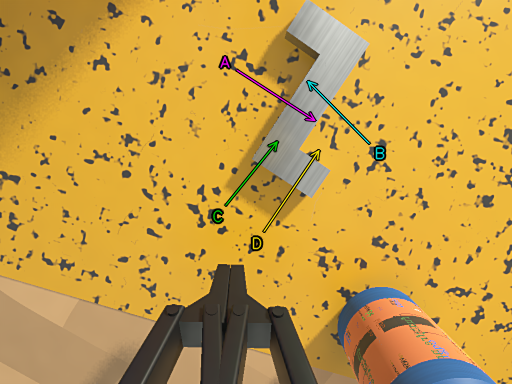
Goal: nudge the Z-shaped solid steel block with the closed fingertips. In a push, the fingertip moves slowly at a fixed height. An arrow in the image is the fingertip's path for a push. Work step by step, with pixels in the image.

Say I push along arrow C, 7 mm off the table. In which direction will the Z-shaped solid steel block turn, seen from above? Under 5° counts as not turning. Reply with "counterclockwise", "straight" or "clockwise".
Center of mass: [307, 104]
Path: [225, 205] to [276, 142]
The line of the push goes through the center of mass.
That leaves almost no lever to turn it.
Answer: straight
